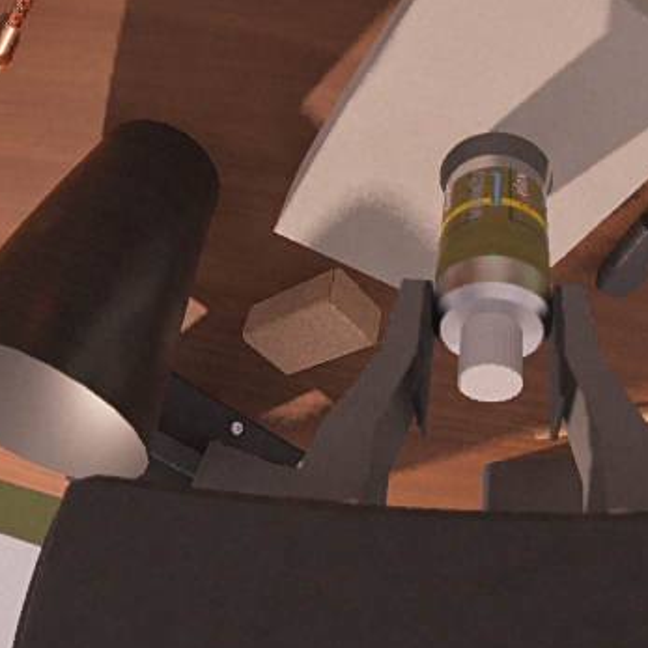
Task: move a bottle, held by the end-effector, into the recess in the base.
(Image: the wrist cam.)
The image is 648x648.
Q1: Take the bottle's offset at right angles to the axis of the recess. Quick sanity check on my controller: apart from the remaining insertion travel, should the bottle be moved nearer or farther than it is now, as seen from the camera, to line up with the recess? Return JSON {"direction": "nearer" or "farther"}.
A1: {"direction": "nearer"}
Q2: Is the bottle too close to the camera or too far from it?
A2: Too far
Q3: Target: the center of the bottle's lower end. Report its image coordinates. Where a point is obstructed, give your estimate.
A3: [495, 190]
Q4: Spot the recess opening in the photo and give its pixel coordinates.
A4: [496, 179]
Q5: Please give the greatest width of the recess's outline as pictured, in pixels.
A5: 113 px
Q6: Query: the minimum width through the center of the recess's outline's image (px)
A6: 90 px
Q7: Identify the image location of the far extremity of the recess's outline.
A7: [495, 222]
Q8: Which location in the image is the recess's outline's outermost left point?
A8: [439, 178]
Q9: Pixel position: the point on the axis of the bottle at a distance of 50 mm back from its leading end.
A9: [490, 357]
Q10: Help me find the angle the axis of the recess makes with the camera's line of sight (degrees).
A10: 37 degrees
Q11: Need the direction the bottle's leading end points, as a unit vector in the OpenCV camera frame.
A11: [0.04, -0.77, 0.64]
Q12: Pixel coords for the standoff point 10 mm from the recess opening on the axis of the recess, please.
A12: [495, 205]
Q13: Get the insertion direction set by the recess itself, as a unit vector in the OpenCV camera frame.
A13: [0.04, -0.77, 0.64]
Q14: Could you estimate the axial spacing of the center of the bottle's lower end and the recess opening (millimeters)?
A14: 2.4 mm
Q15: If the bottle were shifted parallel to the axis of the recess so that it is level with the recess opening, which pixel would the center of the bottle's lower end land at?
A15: [495, 184]
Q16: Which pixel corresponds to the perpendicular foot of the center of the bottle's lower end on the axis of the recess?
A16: [496, 185]
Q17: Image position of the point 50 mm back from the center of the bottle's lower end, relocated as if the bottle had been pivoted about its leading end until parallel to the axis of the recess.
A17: [490, 357]
